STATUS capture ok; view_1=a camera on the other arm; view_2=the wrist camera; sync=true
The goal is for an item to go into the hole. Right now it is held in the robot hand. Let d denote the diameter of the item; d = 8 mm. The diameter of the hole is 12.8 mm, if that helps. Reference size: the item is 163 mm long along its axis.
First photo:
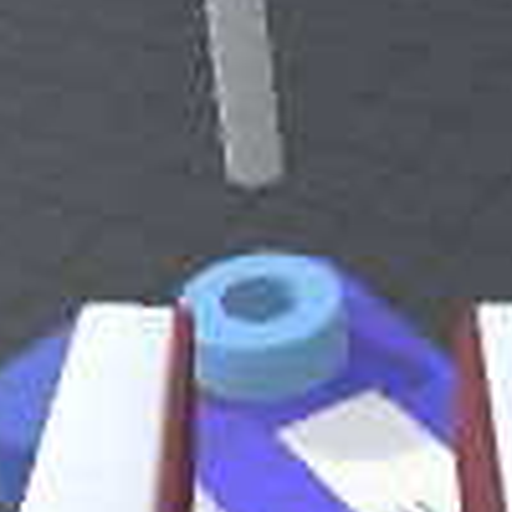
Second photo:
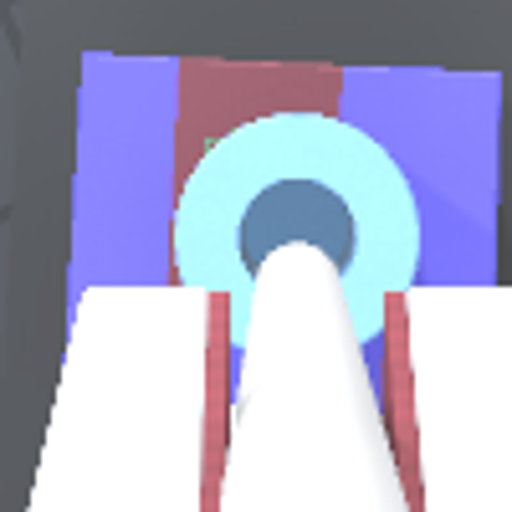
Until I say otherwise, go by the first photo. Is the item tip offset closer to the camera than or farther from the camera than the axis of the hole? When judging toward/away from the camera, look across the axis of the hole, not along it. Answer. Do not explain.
closer

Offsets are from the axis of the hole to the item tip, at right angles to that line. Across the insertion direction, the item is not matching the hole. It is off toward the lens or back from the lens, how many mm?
Toward the lens, 2.9 mm.

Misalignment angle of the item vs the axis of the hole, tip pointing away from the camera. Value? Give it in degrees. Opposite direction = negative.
0

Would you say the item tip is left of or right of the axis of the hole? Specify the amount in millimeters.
1.4 mm right
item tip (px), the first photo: (254, 171)
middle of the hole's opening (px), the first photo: (260, 298)
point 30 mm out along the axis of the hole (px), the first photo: (241, 137)
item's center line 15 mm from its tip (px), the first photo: (244, 85)
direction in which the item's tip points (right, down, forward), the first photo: [0.09, 0.92, 0.39]
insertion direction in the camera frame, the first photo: [0.09, 0.92, 0.39]
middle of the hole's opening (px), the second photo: (297, 238)
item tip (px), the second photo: (298, 286)
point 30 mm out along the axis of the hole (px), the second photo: (300, 254)
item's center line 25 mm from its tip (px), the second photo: (299, 308)
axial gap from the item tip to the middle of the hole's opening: 25.5 mm
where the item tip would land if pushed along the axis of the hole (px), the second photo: (296, 269)
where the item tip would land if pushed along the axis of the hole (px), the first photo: (270, 307)

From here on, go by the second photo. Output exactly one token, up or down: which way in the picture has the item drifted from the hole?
down

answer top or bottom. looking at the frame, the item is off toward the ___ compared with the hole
bottom
